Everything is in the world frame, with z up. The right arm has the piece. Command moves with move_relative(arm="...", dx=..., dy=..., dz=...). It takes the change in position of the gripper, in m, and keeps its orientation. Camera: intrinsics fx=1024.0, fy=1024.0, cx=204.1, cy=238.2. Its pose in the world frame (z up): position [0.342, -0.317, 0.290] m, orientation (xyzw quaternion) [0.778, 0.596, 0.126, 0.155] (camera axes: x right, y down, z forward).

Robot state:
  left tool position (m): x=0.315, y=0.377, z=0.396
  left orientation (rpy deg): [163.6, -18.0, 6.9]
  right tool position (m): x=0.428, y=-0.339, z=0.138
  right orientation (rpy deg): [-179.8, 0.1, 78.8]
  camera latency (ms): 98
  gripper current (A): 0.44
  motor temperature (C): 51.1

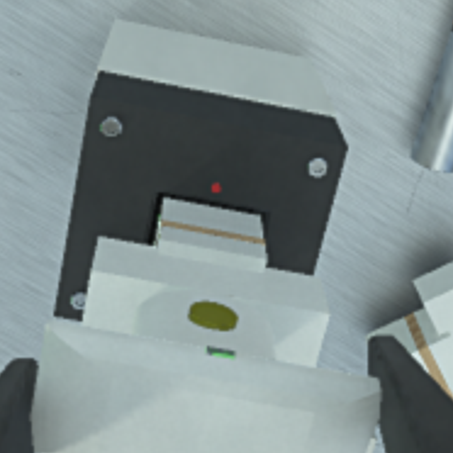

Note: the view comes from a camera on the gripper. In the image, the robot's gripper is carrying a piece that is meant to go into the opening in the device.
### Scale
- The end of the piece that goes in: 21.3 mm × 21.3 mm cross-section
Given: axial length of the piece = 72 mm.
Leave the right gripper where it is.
move_relative(arm="right", dx=0.000, dy=0.000, dz=0.000)

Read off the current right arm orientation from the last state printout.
[-179.8, 0.1, 78.8]

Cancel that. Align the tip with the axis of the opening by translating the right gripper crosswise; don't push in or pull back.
move_relative(arm="right", dx=0.001, dy=-0.001, dz=0.000)
